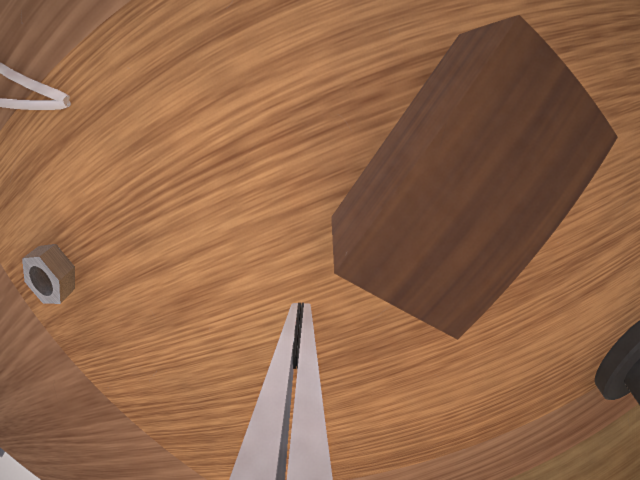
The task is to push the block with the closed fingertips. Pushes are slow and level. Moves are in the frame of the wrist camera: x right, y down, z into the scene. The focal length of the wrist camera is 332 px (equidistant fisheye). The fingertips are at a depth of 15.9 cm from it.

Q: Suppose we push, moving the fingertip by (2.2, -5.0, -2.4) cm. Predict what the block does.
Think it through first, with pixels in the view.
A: The push goes from (301, 308) to (352, 199).
In the view, it goes mostly up.
The center of mass is at (468, 177). Projected to the push's height, it's at (454, 167).
The push's line passes left of the center of mass.
Pushing up, left of the center of mass, turns it clockwise.
Answer: It slides, and turns clockwise by about 15° (seen from above).

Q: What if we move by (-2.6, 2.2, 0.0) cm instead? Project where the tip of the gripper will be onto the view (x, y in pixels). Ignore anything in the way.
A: (250, 350)

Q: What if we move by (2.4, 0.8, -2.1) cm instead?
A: (355, 335)
